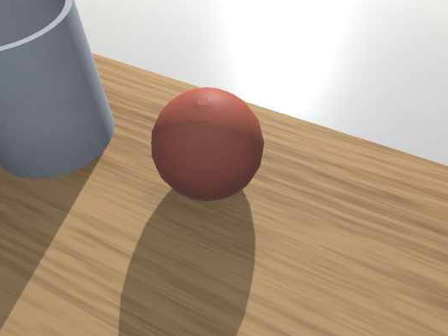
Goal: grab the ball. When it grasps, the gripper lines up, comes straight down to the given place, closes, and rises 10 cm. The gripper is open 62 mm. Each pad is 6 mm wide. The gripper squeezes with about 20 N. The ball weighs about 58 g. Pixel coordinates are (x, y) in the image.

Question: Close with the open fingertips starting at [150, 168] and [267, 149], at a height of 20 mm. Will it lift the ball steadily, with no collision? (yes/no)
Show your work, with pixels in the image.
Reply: Way in: clear.
The fingers overlap it by 37 mm from their tips.
Width at the pads: 56 mm
Once gripped, the pads press on it head-on.
Weight: about 58 g
Center of mass: [207, 145], 2 mm horizontally from the middle of where it's gripped
The pads can hold that.
Answer: yes
